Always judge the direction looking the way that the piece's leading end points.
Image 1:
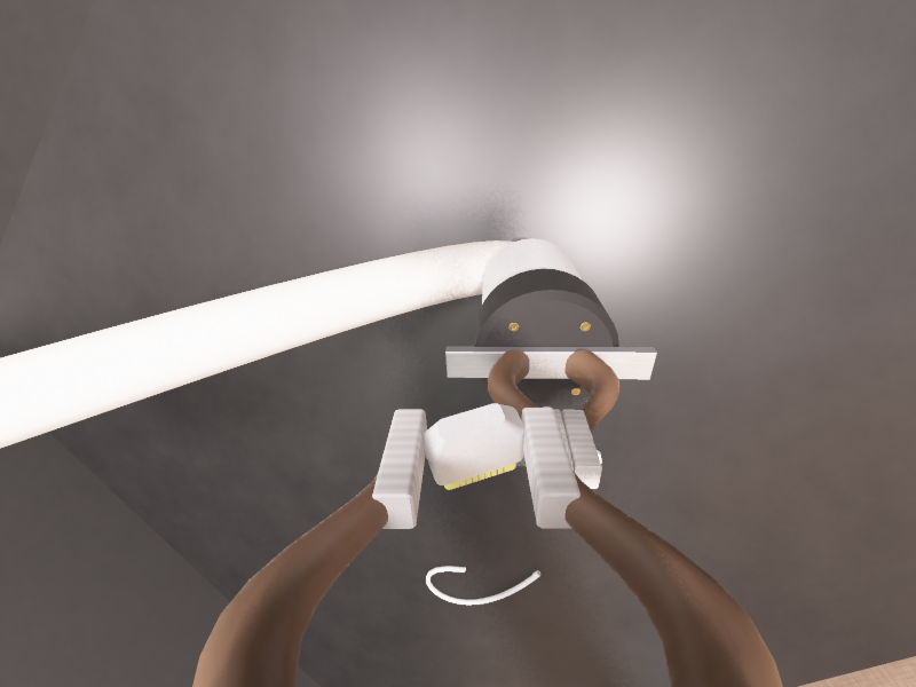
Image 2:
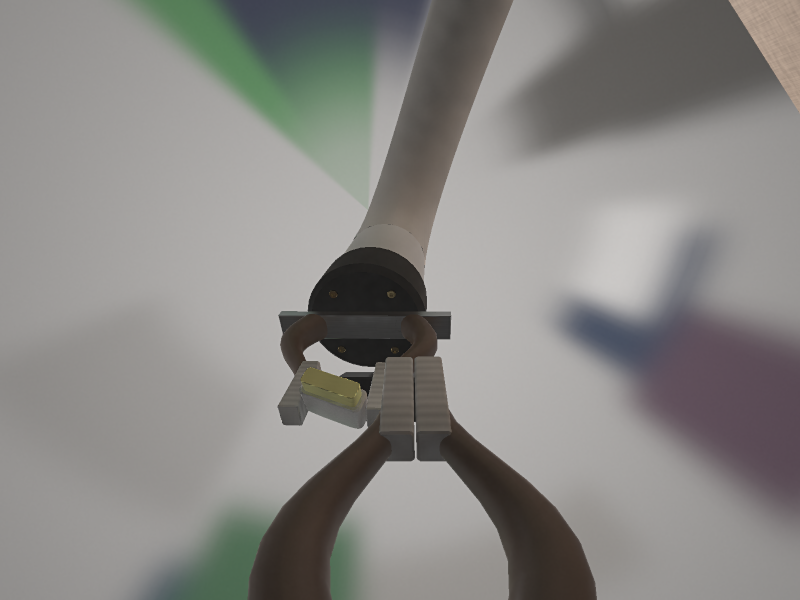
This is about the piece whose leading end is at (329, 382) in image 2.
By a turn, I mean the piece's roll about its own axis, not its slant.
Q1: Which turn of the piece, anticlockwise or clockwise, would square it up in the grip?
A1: clockwise
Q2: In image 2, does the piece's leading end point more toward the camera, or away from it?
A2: toward
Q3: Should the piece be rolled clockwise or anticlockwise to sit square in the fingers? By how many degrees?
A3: 16.0° clockwise
